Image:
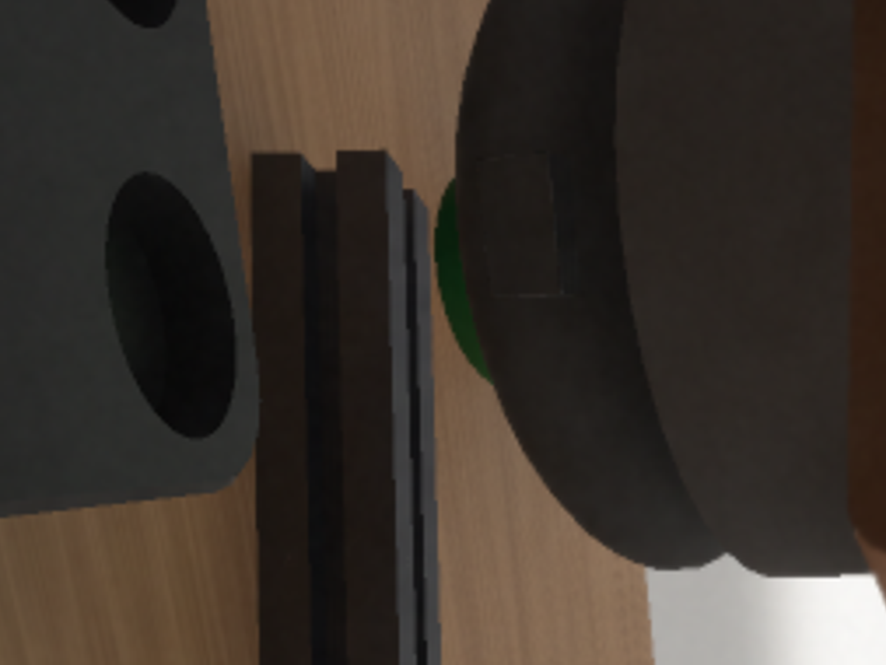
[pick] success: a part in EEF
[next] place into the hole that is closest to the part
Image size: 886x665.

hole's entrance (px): [177, 309]
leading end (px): [499, 280]
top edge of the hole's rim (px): [150, 172]
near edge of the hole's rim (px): [111, 312]
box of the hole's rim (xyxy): [105, 172, 236, 438]
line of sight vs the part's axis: 59°
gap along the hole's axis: 29 mm
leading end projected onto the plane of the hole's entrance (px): [160, 291]
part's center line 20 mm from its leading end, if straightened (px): [725, 273]

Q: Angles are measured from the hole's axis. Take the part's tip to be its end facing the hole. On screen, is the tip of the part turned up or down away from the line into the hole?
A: down

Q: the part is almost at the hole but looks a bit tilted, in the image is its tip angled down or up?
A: its tip is angled down.

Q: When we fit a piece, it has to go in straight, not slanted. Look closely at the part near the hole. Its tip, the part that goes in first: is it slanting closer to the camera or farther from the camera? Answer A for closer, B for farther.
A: B

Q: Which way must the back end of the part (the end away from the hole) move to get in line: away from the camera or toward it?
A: Away from the camera

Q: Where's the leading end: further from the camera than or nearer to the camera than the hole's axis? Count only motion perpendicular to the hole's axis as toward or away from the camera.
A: nearer
